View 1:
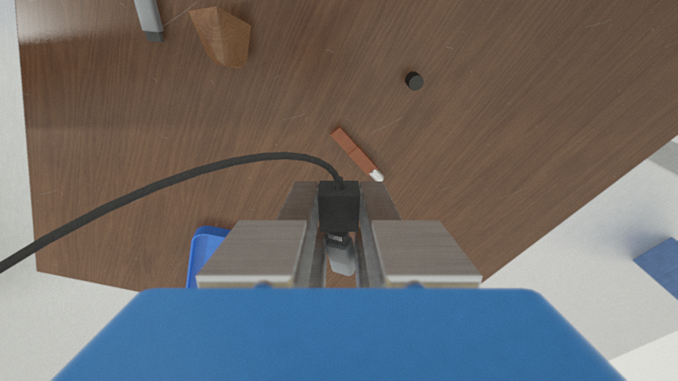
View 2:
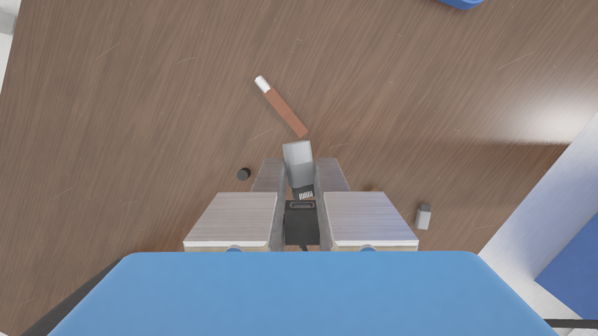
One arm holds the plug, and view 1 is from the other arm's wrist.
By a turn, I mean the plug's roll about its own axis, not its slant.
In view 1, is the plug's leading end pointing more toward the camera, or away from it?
Toward
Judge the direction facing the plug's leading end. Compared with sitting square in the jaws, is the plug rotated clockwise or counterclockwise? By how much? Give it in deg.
25° clockwise
